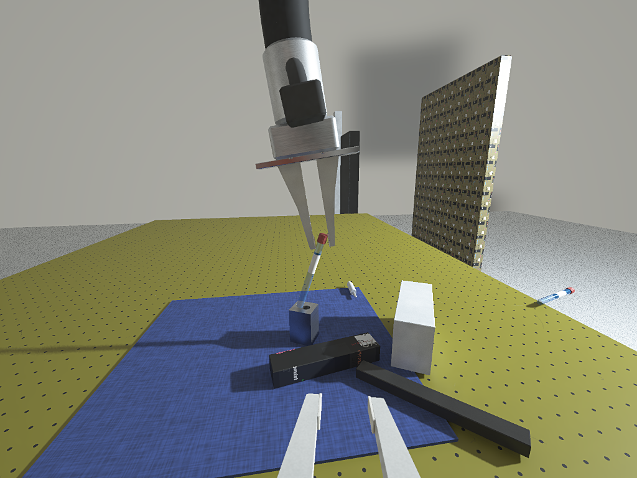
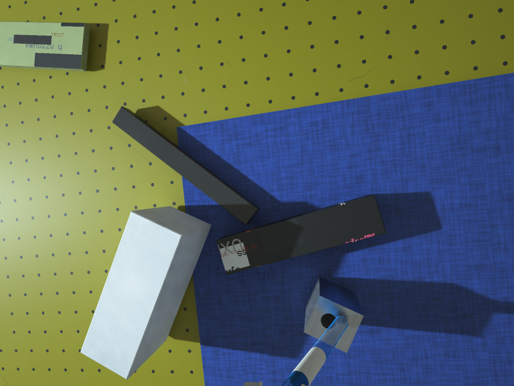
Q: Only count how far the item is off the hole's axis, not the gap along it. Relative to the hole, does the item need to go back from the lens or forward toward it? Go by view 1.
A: Back from the lens, 1.0 mm.
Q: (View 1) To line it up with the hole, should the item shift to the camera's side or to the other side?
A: the other side
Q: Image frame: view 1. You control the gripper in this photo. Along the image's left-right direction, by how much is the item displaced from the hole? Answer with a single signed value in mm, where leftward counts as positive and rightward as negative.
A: +8.2 mm
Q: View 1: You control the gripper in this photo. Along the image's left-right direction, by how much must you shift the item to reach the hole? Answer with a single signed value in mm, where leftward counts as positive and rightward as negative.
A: -8.2 mm
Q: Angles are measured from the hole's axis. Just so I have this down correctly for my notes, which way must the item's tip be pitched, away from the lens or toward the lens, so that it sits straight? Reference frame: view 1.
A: Toward
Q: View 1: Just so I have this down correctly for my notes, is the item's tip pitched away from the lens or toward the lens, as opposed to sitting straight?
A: Away
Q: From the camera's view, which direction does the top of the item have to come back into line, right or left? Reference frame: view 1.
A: Left
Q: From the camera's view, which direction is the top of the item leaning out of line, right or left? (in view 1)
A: Right
